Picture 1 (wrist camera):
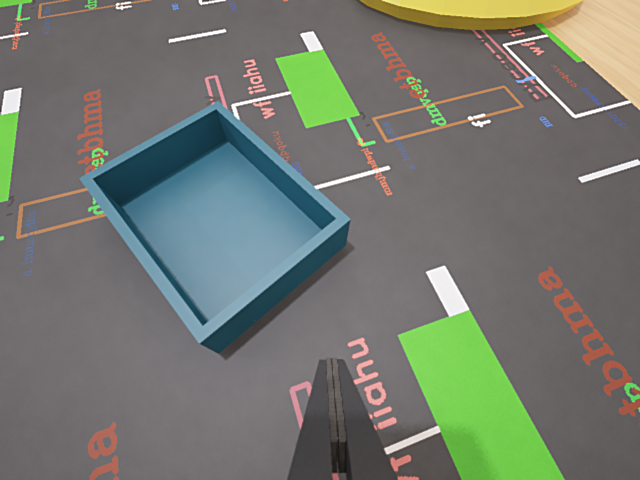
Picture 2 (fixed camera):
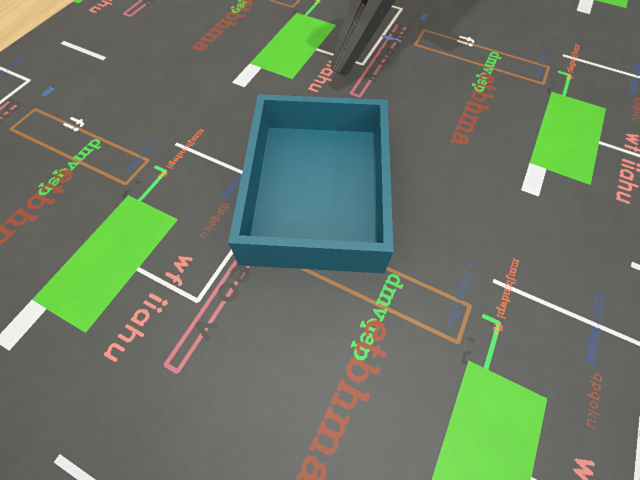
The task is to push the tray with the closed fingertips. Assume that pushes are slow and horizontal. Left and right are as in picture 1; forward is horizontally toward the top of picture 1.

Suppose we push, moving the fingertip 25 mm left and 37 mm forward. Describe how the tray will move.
It slides along with almost no turn.
